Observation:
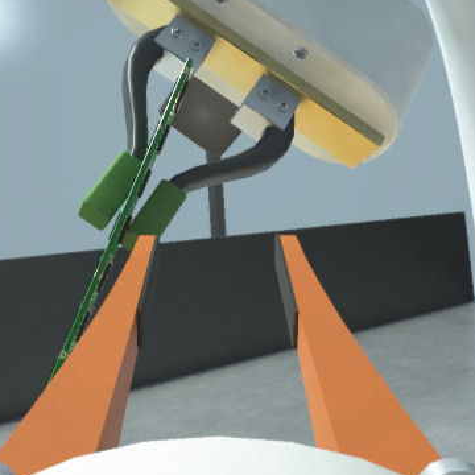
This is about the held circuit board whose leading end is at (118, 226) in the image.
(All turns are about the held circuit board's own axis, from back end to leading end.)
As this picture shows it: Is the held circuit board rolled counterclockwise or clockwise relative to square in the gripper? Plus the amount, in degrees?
counterclockwise, 12 degrees
